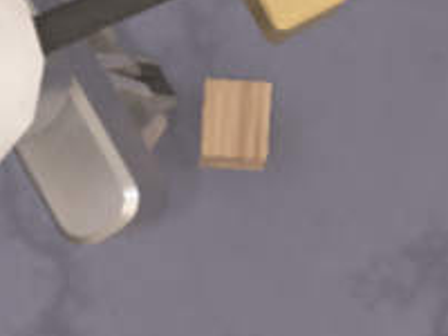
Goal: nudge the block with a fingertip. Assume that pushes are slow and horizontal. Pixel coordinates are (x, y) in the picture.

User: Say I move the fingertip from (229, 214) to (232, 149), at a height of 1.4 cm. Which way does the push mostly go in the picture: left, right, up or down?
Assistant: up

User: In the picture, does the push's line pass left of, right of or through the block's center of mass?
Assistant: Through it

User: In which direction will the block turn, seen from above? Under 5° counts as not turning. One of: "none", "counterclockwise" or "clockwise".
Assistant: none
